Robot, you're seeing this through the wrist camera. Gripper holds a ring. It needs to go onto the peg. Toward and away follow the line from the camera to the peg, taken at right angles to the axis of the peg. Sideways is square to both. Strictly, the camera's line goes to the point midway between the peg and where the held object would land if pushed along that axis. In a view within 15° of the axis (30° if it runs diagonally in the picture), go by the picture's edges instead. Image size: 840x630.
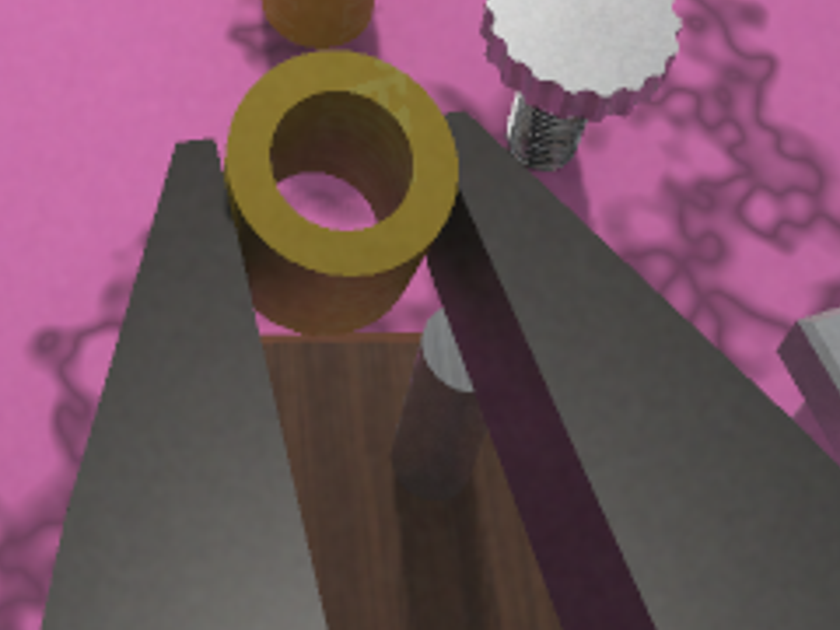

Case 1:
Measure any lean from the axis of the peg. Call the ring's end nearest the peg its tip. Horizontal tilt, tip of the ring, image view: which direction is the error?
Left

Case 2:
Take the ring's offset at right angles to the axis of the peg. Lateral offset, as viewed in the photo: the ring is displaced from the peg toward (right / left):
Left

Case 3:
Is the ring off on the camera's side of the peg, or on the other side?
the camera's side

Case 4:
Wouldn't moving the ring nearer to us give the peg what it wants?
No

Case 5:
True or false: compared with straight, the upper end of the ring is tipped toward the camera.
True

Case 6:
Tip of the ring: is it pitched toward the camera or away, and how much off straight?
Away, 10°
